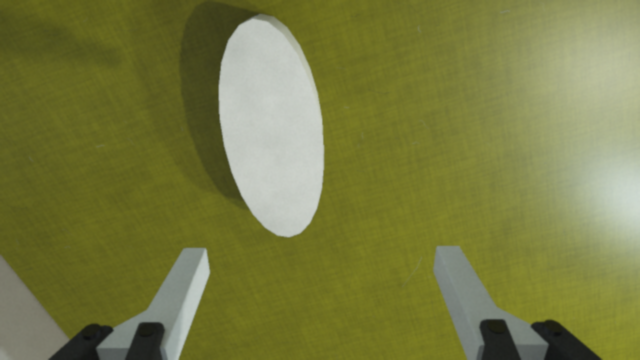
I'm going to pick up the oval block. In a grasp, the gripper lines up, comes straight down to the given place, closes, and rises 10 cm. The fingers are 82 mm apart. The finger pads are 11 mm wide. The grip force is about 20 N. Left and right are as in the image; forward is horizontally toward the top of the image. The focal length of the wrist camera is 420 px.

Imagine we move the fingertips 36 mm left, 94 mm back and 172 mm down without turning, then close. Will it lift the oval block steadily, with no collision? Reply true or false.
false

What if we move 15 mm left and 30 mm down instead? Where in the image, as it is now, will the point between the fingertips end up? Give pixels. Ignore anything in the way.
(286, 217)

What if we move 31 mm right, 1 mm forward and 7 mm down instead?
(404, 248)

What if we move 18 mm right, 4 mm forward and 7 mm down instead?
(368, 240)

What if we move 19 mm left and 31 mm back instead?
(272, 323)

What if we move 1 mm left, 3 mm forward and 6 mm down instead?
(319, 245)

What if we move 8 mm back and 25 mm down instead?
(320, 239)

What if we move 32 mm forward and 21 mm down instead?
(321, 154)

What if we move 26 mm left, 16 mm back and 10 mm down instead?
(256, 276)
